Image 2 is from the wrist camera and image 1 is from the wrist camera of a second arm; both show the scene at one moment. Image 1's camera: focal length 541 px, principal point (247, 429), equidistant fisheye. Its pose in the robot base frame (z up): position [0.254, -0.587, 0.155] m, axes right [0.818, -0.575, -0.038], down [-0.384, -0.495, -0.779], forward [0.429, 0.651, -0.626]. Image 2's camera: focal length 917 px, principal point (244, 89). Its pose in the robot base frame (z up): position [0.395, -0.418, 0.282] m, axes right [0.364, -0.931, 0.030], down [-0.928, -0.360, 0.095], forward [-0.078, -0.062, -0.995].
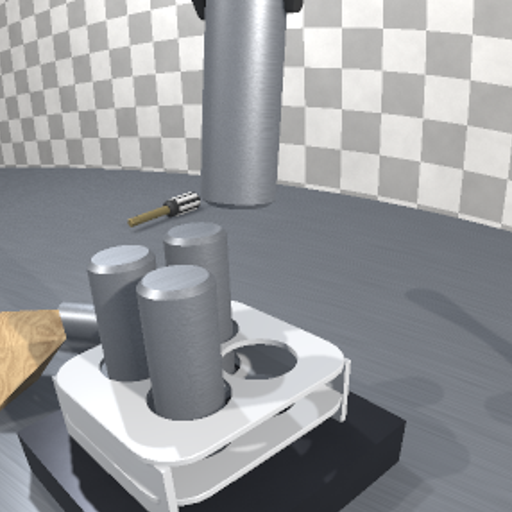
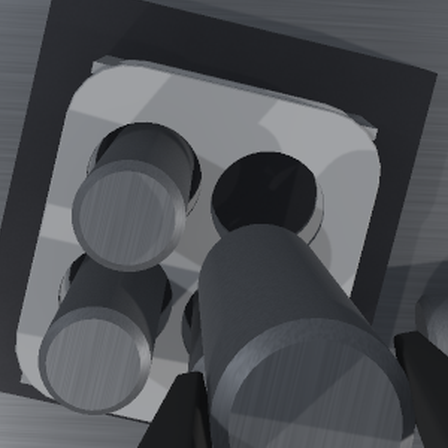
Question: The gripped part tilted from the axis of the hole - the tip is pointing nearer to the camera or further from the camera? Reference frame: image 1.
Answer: nearer

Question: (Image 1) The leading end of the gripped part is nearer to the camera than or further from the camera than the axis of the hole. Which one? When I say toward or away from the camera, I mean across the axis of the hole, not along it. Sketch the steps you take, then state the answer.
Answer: Image 1: tip at (238, 202), hole at (258, 358)
Image 2: tip at (259, 284), hole at (267, 207)
Let g be the gap along the axis, d the offset away from image 1's camera, and s the offset to the right in image 1
s ≈ -4.7 mm
In image 1 it looks 50.2 mm out along the axis: 0.86 g + 0.52 d + 0.01 s = 50.2
In image 2 it looks 13.8 mm out along the axis: 0.23 g - 0.91 d - 0.34 s = 13.8
Solving: g = 57.7 mm, d = 1.2 mm
So: further

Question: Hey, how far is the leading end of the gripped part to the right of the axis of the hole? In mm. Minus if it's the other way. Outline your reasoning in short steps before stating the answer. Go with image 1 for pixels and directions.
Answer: Tip at (238, 202), hole at (258, 358)
Gap along the axis ≈ 58.0 mm
Pushed straight in, it lands at (245, 356)
Its miss has a component of 12.9 px to the left
Scale that way ≈ 2.73 px/mm
Offset = 12.9 / 2.73 = 4.7 mm
So: -4.7
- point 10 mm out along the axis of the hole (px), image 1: (257, 334)
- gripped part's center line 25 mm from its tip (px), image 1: (241, 126)
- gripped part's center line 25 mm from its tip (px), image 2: (273, 318)
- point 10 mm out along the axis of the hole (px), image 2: (269, 216)
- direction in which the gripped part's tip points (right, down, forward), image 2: [-0.07, -0.01, 1.00]
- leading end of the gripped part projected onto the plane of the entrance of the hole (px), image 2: (249, 214)

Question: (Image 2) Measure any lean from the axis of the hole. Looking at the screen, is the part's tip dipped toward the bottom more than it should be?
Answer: Yes

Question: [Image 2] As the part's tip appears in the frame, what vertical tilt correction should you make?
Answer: Tip tilted up
